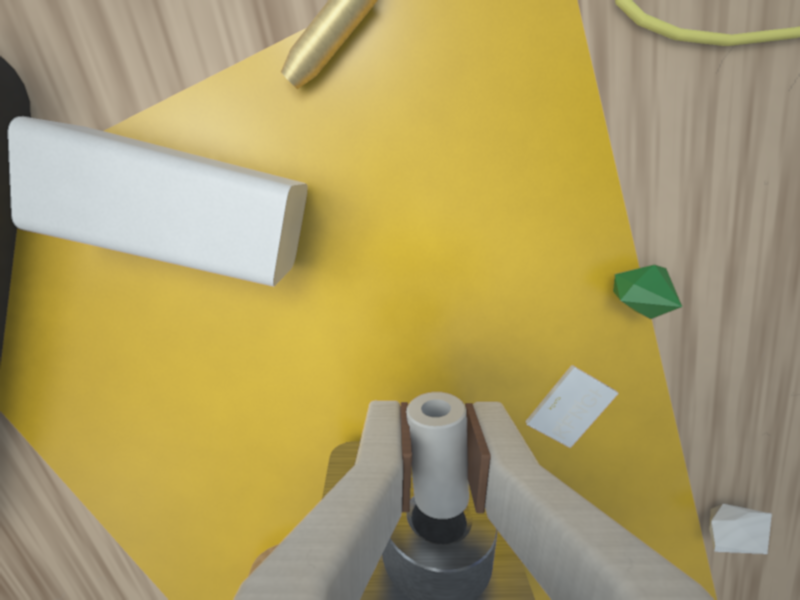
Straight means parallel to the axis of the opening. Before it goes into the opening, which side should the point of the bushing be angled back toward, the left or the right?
It should be angled back toward the left.
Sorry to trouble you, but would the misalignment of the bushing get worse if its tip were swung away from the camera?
Yes
